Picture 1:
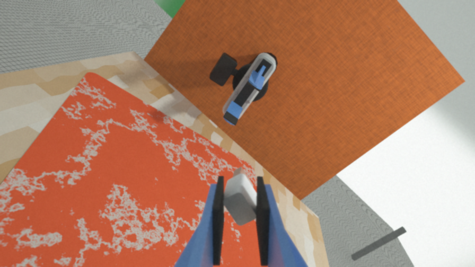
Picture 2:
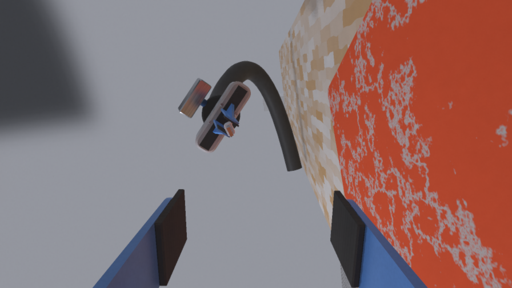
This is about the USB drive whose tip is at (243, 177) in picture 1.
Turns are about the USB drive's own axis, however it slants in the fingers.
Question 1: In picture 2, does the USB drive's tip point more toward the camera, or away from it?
toward
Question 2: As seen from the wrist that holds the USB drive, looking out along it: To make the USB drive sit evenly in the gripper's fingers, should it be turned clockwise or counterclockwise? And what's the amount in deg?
clockwise, 31.6°
